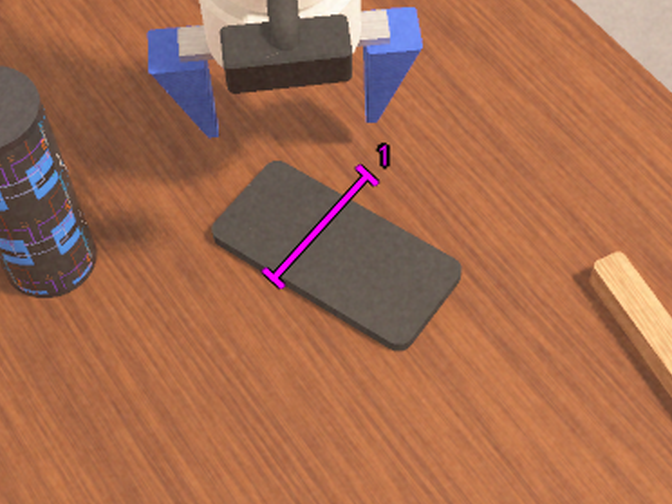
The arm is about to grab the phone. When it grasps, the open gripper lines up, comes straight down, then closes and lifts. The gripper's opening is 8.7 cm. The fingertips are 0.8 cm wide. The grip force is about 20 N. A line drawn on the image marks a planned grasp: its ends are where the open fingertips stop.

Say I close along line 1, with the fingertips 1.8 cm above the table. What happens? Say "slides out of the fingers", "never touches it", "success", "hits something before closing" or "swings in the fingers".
never touches it
